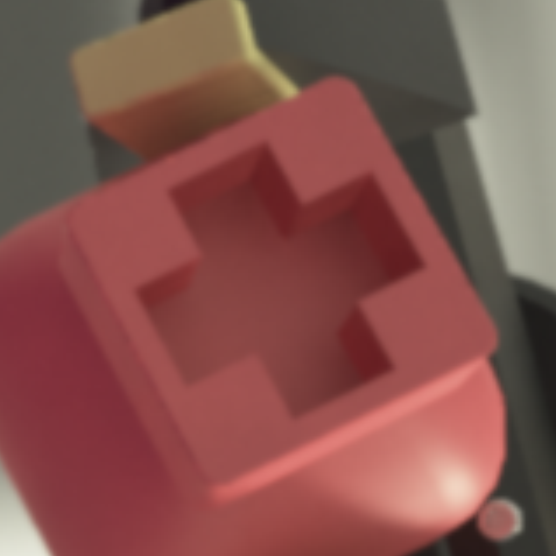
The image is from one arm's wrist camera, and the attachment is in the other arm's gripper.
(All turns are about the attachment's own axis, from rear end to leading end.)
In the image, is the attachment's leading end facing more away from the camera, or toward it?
Toward
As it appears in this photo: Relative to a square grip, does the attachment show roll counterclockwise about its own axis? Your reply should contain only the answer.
Yes
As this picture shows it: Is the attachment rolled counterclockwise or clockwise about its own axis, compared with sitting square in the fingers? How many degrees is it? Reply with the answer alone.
Counterclockwise, 14°
